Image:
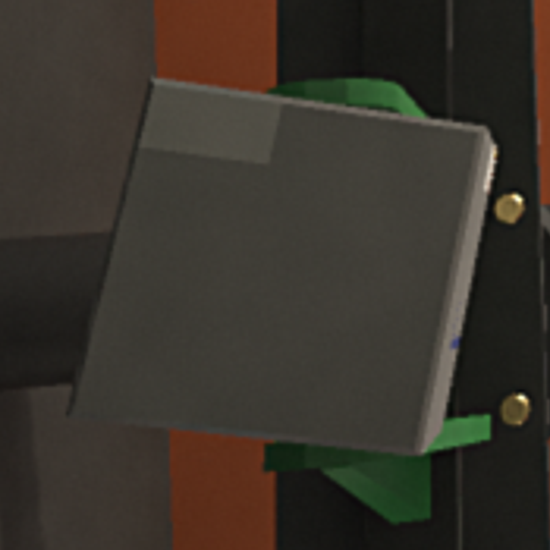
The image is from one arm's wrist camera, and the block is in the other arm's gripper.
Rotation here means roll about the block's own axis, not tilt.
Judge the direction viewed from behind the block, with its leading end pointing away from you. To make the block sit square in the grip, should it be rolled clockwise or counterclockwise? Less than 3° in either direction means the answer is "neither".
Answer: Clockwise
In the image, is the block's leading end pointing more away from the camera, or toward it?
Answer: Toward
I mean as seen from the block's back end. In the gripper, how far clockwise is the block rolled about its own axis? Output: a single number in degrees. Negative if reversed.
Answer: -13
